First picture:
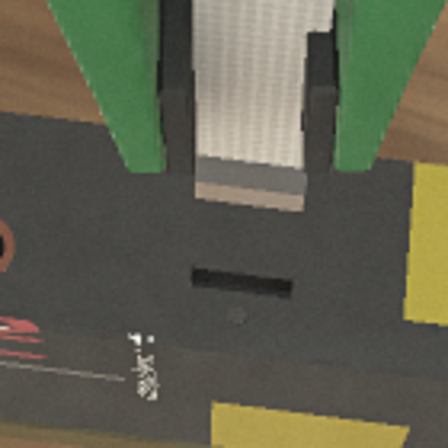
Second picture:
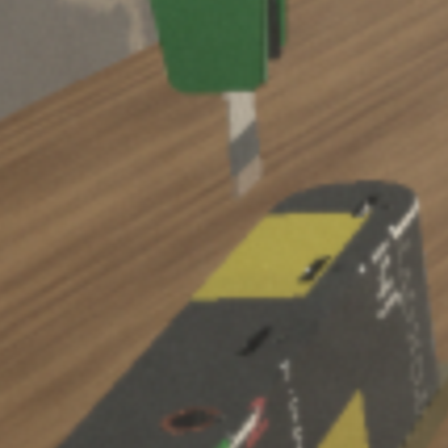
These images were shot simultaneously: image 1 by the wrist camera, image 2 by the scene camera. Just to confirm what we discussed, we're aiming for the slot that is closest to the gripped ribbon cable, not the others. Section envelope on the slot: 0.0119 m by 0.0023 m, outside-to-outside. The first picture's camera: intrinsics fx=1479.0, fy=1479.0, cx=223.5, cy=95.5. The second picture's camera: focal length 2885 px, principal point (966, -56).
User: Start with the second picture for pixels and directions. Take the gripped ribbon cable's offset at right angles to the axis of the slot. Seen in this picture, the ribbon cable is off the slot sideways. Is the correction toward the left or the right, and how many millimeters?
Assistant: Toward the left, 2.0 mm
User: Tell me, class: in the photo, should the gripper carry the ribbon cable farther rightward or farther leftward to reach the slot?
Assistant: It should carry it farther leftward.
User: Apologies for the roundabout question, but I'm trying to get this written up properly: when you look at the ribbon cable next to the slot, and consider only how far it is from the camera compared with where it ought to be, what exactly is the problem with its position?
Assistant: It's too close to the camera
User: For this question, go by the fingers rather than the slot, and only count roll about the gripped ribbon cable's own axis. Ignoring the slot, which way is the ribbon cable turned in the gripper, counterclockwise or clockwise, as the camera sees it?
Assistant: It's turned clockwise in the gripper.
